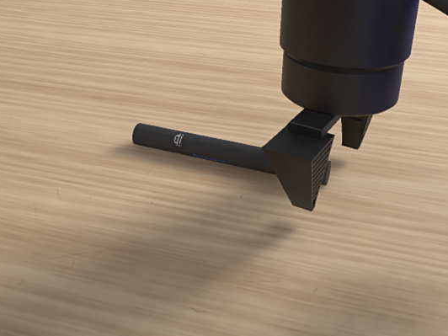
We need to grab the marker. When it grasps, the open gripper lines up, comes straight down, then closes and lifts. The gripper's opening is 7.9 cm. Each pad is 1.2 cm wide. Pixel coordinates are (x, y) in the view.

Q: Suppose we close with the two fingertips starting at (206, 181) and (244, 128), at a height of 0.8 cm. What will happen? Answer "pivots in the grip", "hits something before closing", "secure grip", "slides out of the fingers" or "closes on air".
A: secure grip
